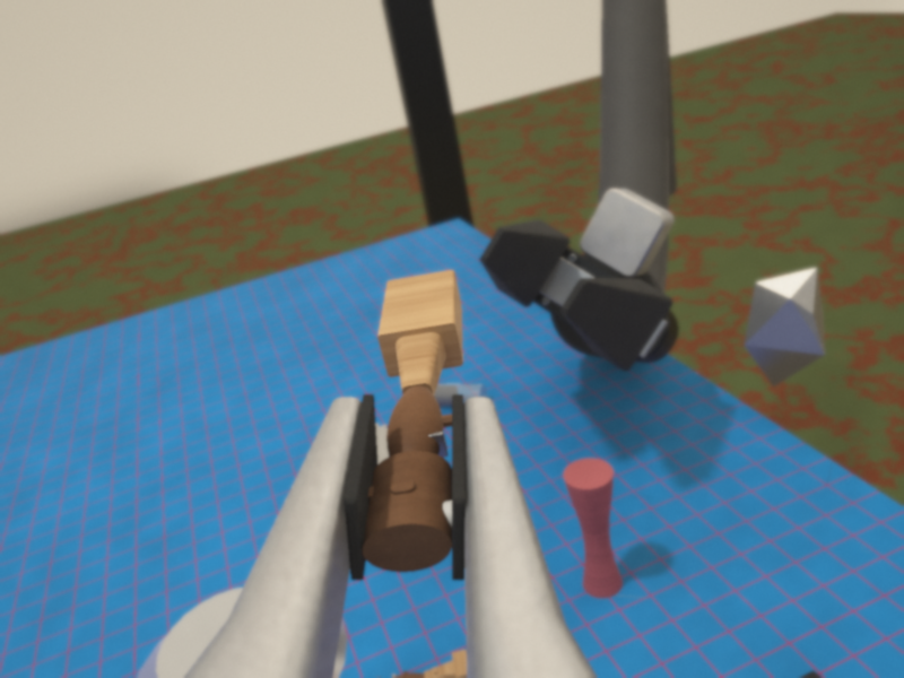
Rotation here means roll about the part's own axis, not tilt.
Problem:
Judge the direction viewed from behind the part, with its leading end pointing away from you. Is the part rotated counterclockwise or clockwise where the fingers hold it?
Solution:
counterclockwise
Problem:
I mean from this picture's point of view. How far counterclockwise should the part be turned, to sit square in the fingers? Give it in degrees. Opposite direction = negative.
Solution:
-11
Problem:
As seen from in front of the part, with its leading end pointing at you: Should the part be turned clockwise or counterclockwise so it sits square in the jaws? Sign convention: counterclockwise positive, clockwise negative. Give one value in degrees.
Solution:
11
